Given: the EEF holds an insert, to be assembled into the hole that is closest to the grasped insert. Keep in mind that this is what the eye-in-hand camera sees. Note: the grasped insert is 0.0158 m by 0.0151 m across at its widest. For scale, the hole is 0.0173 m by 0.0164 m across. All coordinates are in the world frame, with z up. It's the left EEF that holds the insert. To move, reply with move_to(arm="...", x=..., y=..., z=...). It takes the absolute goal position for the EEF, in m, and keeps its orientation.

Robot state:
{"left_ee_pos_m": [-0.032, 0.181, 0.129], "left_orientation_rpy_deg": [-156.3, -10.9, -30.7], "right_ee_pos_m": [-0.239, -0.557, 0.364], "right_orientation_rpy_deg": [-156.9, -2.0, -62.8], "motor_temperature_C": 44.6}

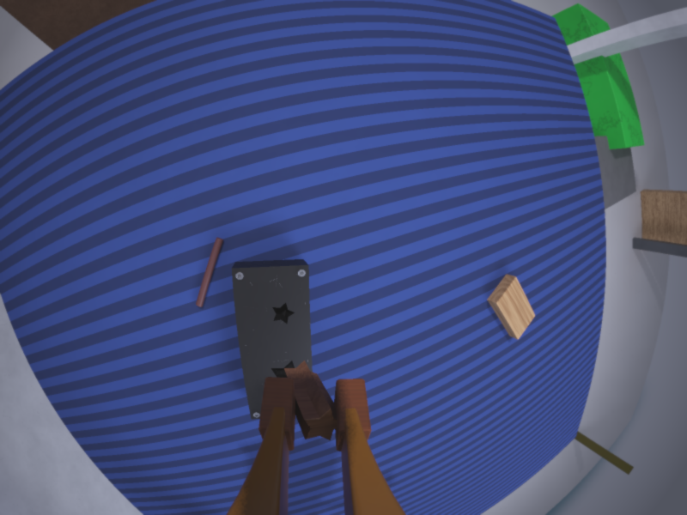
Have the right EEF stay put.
move_to(arm="right", x=-0.239, y=-0.557, z=0.364)
